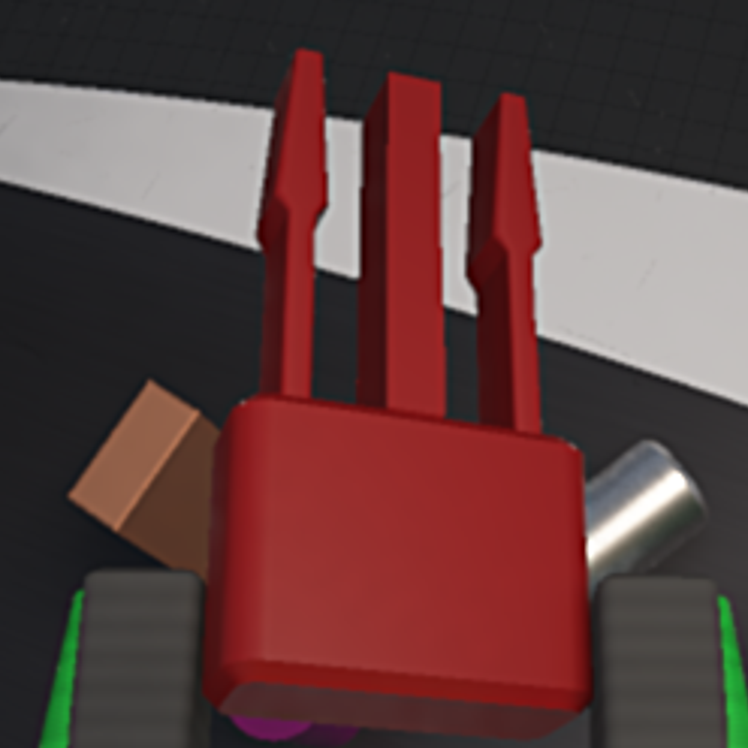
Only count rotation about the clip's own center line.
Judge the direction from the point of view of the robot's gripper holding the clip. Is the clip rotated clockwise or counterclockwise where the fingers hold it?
clockwise
